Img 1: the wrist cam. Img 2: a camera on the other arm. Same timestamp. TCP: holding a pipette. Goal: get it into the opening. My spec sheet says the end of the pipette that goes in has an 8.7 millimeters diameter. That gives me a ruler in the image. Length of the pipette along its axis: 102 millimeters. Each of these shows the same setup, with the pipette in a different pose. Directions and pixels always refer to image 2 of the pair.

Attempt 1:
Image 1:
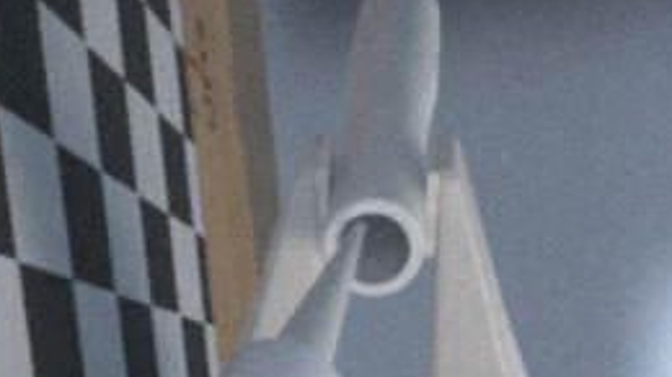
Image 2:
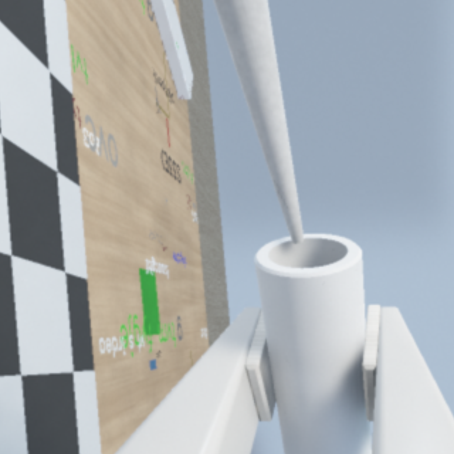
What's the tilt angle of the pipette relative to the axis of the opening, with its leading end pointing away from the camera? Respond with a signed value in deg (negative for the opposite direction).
-2

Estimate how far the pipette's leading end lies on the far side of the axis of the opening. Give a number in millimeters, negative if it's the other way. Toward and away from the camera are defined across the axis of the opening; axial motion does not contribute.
3.7

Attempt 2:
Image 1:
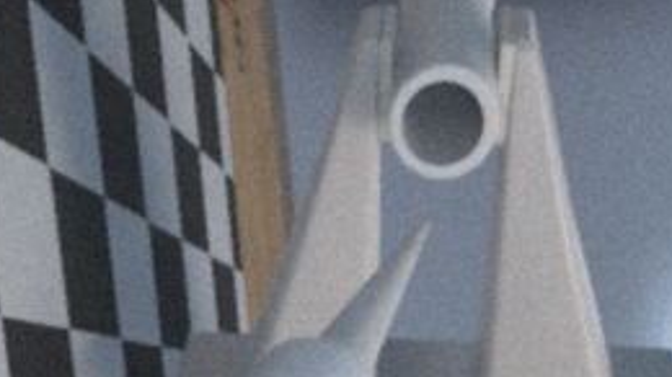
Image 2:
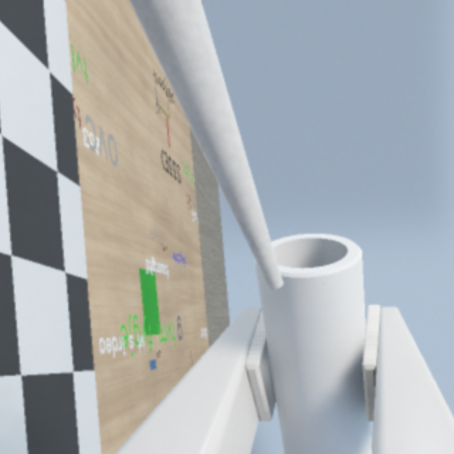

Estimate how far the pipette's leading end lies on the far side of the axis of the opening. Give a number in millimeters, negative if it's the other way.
-12.7
